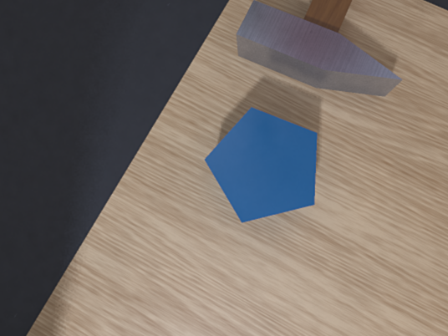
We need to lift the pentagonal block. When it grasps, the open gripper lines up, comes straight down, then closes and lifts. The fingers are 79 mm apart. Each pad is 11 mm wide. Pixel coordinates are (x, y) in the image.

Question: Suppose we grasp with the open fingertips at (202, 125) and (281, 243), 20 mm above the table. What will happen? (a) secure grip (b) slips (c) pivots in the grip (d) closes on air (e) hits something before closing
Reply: a
